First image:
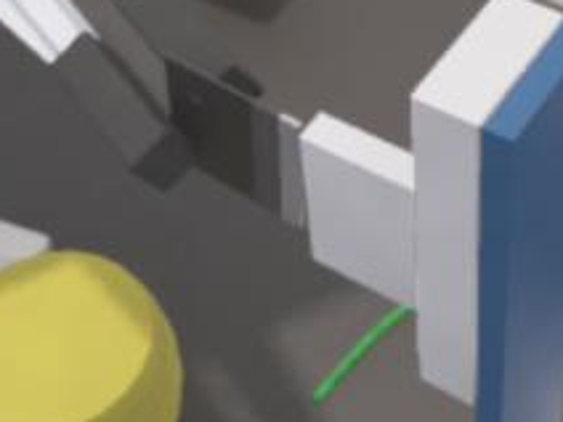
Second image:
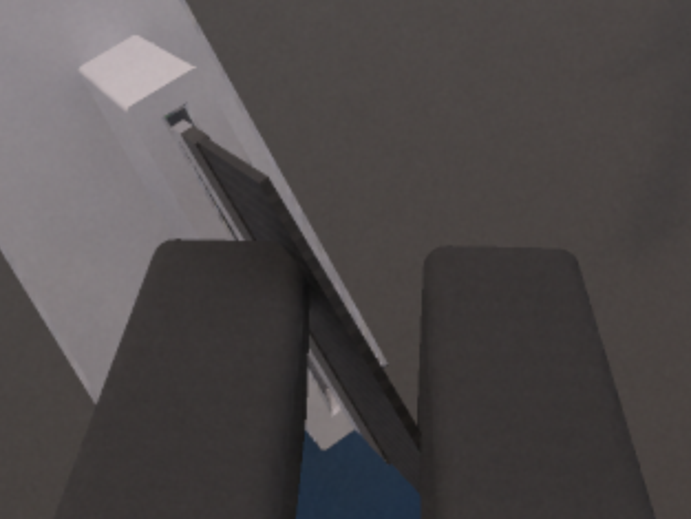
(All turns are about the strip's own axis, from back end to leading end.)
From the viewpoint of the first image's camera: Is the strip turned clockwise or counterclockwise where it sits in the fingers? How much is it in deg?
clockwise, 32.6°
